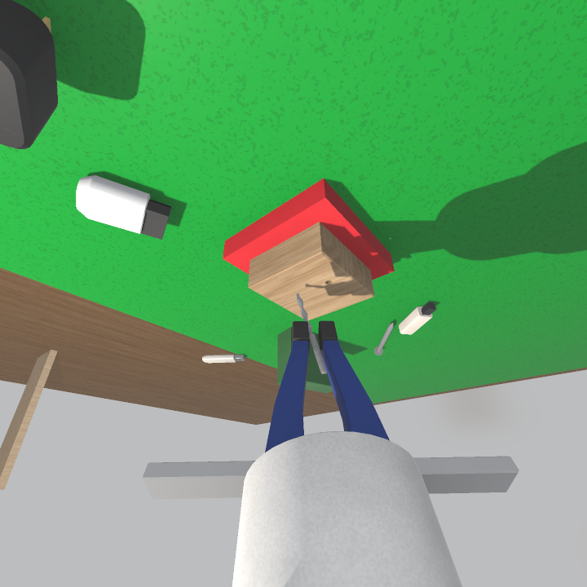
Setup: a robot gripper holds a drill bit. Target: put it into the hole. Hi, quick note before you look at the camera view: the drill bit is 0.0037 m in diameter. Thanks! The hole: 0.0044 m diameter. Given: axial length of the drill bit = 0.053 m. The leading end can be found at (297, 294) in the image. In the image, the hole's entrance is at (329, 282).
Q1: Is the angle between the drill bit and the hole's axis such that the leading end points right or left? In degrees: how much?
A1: left, 15°
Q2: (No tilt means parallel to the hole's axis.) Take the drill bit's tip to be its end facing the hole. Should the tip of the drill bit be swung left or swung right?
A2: It should be swung right.
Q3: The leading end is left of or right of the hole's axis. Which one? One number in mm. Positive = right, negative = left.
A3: -20.2
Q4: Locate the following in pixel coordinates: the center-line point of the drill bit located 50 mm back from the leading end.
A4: (323, 368)
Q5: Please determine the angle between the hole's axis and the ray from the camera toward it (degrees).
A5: 57°
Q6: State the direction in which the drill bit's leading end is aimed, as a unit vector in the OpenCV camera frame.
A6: [-0.27, -0.80, 0.54]
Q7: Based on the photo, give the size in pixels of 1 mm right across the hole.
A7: 1.6
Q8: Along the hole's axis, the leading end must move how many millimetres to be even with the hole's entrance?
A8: 8.3 mm
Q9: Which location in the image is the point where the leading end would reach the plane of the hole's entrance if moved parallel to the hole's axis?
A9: (297, 283)
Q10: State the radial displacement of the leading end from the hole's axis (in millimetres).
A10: 20.2 mm
